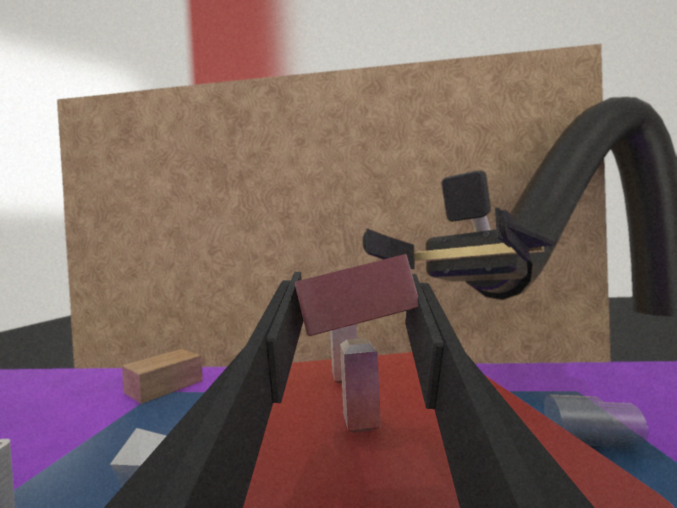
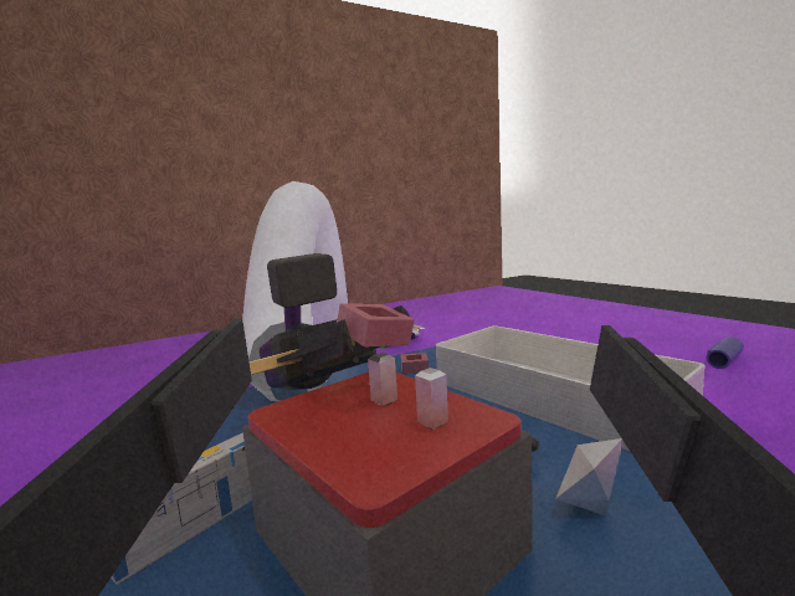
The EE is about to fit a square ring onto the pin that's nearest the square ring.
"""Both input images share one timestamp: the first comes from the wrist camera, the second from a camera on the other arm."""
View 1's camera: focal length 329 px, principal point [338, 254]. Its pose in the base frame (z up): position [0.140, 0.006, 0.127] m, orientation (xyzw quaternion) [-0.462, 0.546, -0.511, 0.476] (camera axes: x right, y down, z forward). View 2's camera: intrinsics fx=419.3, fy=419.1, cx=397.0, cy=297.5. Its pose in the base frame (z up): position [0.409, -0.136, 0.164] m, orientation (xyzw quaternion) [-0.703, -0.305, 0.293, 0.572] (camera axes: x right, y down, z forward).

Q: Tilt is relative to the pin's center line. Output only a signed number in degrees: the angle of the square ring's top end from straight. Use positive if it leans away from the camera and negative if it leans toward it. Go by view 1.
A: 8

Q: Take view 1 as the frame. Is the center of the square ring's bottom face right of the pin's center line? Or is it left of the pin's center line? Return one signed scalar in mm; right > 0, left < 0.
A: 0.8

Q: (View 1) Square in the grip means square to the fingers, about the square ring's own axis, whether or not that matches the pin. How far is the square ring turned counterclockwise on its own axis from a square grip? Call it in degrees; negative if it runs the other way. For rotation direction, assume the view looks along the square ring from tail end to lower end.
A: 5

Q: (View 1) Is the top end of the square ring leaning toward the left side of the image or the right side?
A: Left side

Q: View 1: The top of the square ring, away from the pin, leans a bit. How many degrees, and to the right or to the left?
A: 12° to the left

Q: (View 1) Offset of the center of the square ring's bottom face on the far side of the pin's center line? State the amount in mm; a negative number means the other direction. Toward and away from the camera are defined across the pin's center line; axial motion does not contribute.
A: -7.1

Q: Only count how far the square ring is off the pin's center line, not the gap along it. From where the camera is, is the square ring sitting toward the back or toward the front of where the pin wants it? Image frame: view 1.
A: front
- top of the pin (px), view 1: [357, 341]
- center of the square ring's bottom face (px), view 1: [359, 318]
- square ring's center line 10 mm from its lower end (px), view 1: [350, 284]
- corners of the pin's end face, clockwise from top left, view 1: [346, 339], [365, 337], [369, 343], [349, 345]
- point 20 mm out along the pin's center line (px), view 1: [354, 277]
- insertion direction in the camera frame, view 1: [0.05, 1.00, 0.02]
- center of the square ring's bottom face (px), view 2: [372, 336]
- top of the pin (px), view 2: [381, 355]
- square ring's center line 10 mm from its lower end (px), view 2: [375, 318]
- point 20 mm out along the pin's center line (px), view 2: [378, 317]
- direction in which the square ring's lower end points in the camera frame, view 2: [-0.19, 0.96, 0.19]
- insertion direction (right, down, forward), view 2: [0.06, 0.98, 0.17]
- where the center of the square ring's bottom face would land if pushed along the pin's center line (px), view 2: [373, 352]
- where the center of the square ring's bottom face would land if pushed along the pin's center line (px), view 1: [360, 348]
